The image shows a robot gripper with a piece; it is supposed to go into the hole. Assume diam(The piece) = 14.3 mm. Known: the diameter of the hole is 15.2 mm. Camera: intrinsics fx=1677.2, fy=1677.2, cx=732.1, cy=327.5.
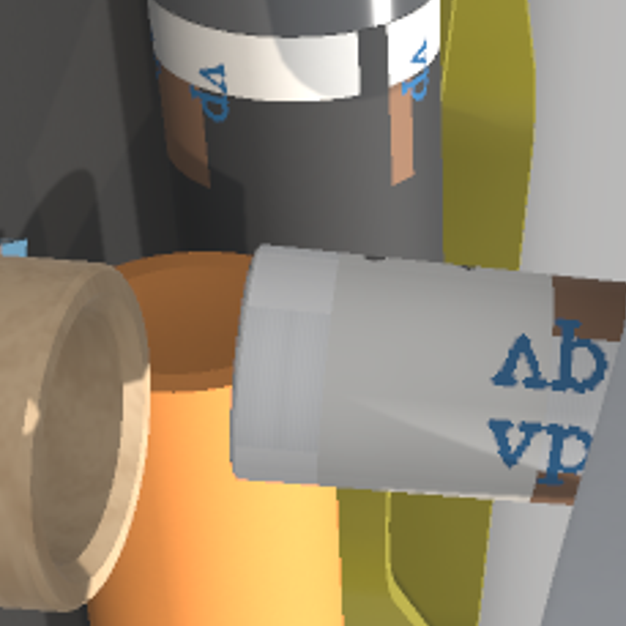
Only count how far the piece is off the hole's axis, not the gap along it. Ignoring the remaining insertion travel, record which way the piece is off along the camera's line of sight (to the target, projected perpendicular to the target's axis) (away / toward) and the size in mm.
Away, 1.9 mm
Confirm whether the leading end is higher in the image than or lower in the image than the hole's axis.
higher
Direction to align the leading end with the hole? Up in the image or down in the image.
down
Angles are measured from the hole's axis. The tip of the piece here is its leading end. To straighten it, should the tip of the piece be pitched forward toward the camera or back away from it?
The tip should be pitched back away from the camera.
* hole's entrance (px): (96, 436)
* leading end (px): (244, 361)
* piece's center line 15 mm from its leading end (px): (492, 383)
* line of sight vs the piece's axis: 85 deg
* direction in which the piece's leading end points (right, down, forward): [-0.98, -0.10, -0.20]
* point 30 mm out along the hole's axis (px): (602, 476)
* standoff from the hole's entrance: 7.7 mm
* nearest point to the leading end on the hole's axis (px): (227, 447)
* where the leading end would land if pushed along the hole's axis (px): (115, 351)
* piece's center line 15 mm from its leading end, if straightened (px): (491, 380)
